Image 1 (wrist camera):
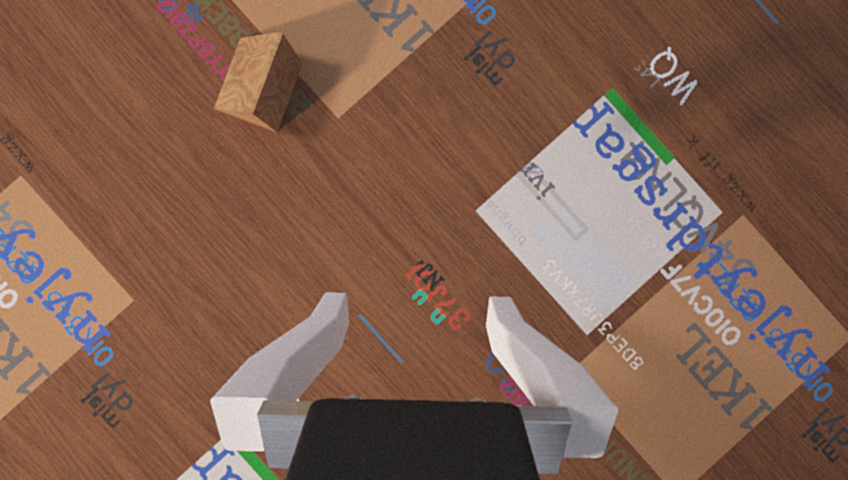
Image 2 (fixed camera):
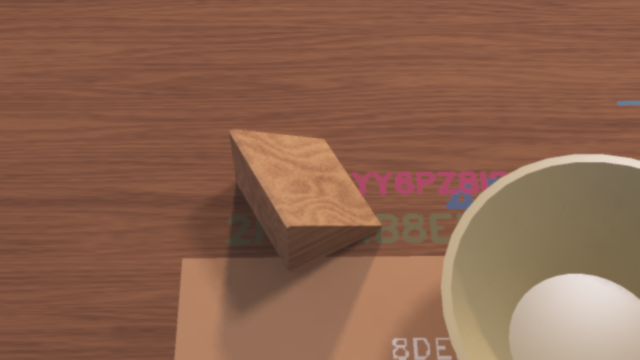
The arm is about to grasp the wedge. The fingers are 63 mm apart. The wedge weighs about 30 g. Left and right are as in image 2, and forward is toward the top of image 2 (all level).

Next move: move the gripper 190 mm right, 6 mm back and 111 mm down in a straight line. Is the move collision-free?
No.
